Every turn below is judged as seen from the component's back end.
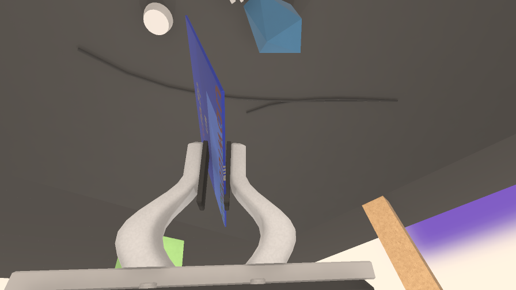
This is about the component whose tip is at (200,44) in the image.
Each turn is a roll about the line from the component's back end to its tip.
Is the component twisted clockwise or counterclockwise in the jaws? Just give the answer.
Clockwise
